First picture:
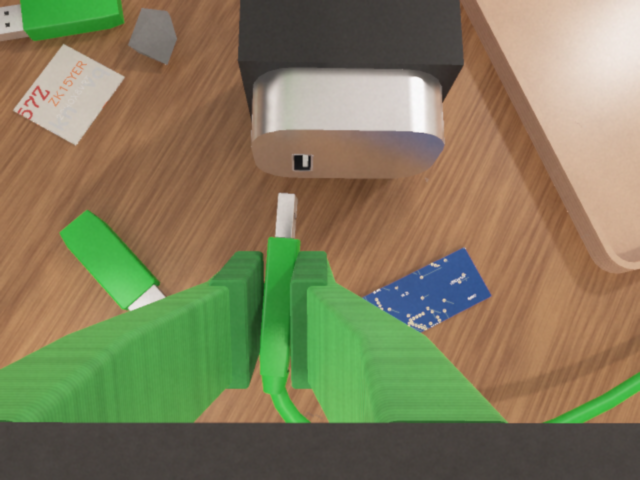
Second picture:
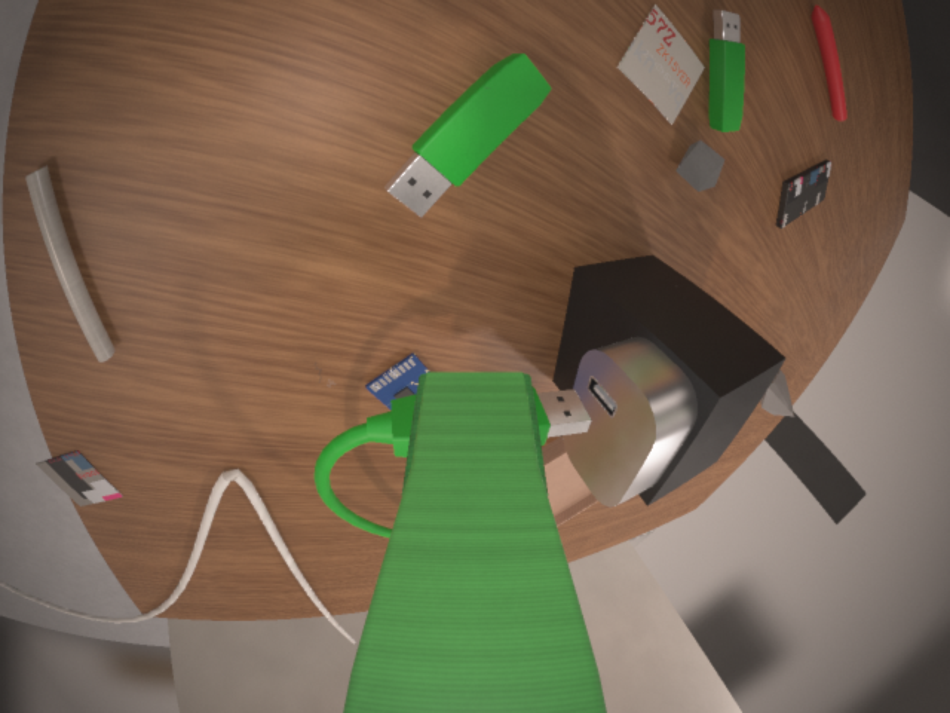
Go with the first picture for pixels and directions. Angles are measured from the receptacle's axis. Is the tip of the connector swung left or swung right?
It's swung right.
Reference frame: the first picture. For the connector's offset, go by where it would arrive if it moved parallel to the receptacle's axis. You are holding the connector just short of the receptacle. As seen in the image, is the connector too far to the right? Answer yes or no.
No
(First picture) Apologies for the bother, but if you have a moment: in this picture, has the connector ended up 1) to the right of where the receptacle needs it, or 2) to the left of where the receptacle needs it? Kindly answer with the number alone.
2
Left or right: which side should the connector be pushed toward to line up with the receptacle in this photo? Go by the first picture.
right
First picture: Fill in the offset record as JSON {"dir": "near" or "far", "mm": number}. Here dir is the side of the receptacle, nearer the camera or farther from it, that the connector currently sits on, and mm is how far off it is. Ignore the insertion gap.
{"dir": "near", "mm": 4.3}
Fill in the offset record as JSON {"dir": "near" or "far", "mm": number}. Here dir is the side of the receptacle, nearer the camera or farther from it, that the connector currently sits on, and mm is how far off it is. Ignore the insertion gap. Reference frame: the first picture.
{"dir": "near", "mm": 4.3}
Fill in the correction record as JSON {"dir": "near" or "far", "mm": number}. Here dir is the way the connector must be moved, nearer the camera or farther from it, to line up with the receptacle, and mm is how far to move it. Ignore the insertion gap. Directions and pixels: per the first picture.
{"dir": "far", "mm": 4.3}
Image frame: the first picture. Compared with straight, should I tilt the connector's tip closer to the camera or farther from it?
Farther from the camera.
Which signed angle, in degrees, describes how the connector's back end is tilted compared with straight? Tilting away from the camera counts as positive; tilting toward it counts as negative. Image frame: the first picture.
+12°
